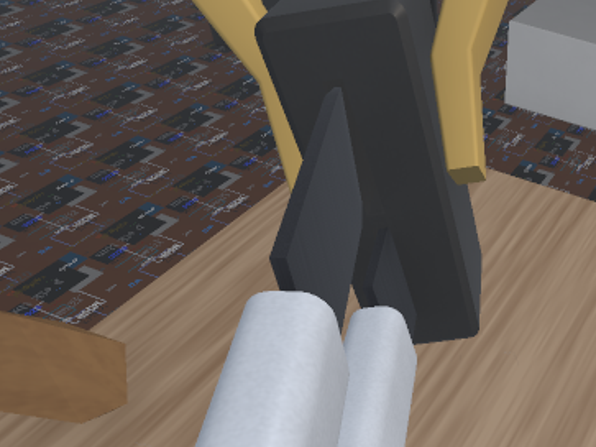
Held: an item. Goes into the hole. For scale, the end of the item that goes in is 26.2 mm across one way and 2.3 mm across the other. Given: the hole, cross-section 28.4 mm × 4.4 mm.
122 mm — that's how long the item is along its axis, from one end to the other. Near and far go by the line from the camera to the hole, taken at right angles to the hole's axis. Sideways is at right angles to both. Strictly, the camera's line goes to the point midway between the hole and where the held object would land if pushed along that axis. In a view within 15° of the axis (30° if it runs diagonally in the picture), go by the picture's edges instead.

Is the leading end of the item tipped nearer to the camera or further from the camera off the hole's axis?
nearer
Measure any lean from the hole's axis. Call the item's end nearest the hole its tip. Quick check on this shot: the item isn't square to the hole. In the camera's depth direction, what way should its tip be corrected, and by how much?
Away from the camera, 2°
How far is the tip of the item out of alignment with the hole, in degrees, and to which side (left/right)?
4 degrees, left
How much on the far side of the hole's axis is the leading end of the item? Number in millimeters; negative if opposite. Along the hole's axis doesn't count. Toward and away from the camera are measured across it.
-2
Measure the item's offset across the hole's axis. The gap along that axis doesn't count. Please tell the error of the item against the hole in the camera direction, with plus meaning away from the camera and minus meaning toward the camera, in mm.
-2 mm
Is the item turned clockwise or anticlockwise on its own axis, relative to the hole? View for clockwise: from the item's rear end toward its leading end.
clockwise
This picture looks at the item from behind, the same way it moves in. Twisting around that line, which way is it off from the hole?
Clockwise.
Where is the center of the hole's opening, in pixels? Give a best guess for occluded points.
(355, 152)
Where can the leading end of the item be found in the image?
(349, 149)
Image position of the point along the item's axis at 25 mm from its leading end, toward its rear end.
(334, 209)
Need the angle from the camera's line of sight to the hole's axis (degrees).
23 degrees
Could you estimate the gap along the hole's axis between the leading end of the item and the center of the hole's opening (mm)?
6 mm
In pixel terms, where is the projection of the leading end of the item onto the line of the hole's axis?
(351, 162)
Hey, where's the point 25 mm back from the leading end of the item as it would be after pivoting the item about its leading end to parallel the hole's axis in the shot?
(327, 200)
